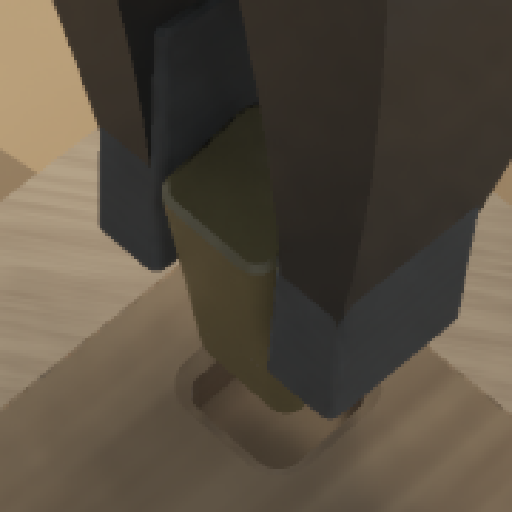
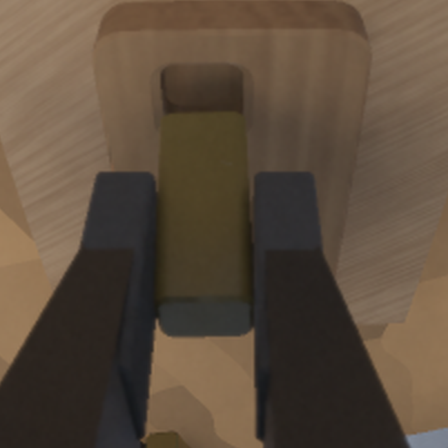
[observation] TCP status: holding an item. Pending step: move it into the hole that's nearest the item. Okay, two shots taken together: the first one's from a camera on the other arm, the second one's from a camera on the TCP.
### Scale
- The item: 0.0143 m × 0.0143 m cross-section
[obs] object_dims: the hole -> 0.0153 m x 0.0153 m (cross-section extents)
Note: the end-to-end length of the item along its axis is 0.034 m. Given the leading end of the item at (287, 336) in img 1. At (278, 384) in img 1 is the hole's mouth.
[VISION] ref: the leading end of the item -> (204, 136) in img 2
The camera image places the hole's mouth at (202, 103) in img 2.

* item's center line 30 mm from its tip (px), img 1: (261, 204)
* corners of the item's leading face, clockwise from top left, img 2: (163, 113), (241, 111), (241, 157), (169, 159)
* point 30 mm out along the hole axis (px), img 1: (281, 227)
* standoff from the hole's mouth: 9.7 mm

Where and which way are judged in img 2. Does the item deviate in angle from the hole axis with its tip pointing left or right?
left

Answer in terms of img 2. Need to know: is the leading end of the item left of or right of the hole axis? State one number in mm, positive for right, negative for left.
0.5

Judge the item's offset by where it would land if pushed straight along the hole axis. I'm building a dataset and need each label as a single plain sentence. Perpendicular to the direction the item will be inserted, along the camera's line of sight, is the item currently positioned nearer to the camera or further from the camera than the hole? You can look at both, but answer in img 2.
It is positioned nearer to the camera.

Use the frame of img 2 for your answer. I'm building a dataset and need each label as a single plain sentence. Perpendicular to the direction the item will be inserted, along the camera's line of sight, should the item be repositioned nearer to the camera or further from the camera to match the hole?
It should be repositioned further from the camera.
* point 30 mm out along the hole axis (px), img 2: (197, 229)
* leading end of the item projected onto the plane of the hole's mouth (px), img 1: (286, 384)

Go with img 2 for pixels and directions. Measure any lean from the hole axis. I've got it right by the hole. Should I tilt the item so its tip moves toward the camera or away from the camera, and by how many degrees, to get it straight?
Tip away from the camera, 9°

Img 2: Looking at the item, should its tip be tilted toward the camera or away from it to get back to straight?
away
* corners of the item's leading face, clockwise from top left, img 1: (201, 340), (286, 260), (372, 333), (288, 416)
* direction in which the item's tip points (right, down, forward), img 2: [-0.04, -0.81, 0.59]
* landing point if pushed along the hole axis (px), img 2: (205, 100)
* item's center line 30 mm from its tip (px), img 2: (205, 295)

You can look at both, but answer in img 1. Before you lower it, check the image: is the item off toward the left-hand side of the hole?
No

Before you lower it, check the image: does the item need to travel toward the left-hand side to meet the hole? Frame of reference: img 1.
Yes
